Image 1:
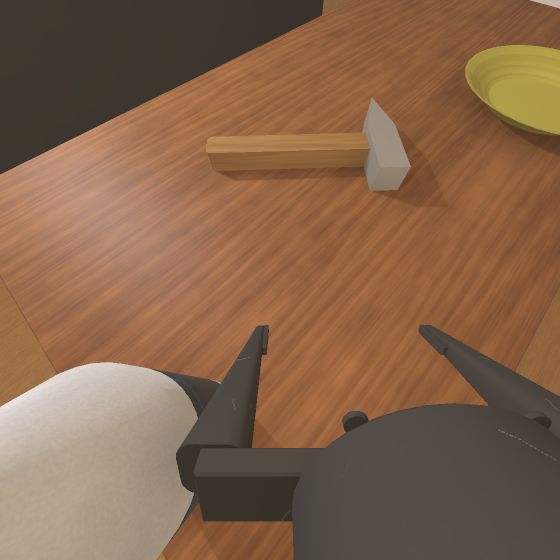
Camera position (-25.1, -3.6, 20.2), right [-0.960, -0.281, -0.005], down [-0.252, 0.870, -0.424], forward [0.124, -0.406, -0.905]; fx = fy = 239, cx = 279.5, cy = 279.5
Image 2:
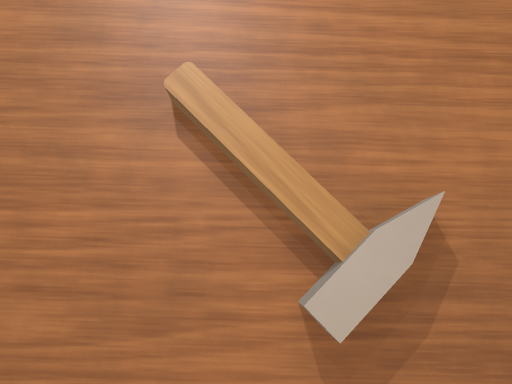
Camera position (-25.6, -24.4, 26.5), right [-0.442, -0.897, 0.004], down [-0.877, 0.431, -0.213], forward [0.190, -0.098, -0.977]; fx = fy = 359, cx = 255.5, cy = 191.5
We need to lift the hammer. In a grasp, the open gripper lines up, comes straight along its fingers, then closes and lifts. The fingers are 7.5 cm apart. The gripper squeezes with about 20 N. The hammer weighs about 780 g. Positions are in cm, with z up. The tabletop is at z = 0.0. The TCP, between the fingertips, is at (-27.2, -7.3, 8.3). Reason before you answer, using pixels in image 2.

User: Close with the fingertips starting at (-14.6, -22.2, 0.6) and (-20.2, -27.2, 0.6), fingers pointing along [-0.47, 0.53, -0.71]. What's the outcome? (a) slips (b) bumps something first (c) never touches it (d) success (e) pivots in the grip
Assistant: Open fingertips: (164, 149) and (256, 185)
Their height above the table: 0.6 cm
Way in: a finger hits the hammer at (267, 155).
Answer: b
